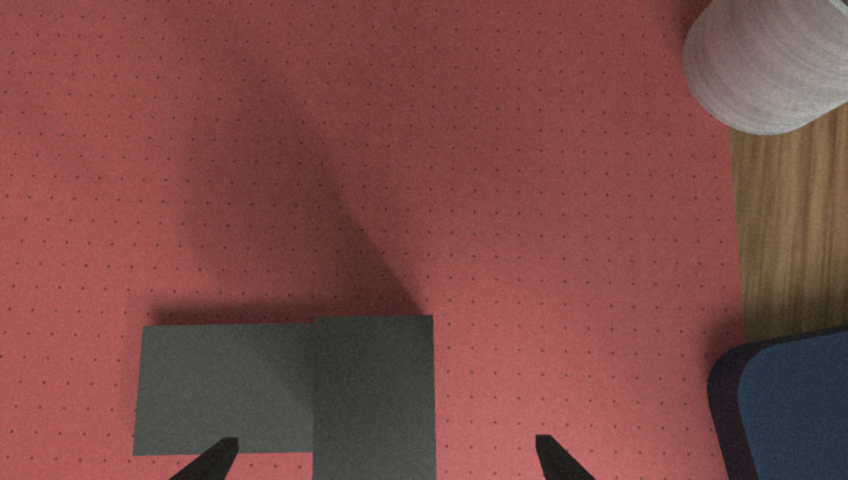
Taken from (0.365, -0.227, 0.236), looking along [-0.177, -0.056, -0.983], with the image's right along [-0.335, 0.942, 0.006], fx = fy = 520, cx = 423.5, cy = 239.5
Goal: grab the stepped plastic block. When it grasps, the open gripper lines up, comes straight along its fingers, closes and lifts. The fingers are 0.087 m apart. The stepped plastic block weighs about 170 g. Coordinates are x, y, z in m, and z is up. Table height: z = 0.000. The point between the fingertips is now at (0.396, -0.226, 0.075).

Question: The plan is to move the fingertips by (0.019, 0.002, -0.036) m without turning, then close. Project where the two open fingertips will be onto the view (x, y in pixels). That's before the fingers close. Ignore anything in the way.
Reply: (256, 479) and (502, 477)

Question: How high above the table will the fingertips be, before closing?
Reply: 0.039 m

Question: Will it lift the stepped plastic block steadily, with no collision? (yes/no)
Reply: no

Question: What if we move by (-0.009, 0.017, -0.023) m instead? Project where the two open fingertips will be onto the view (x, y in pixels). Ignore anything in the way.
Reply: (319, 420) and (576, 417)

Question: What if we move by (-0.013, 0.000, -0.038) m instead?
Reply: (288, 388) and (523, 386)

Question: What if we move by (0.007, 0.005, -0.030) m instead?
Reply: (274, 452) and (525, 449)

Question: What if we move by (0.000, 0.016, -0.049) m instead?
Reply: (321, 432) and (547, 430)

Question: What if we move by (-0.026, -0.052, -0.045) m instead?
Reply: (182, 309) and (404, 307)

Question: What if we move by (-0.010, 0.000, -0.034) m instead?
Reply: (281, 397) and (523, 394)

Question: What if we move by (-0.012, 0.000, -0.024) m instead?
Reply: (275, 395) and (530, 393)
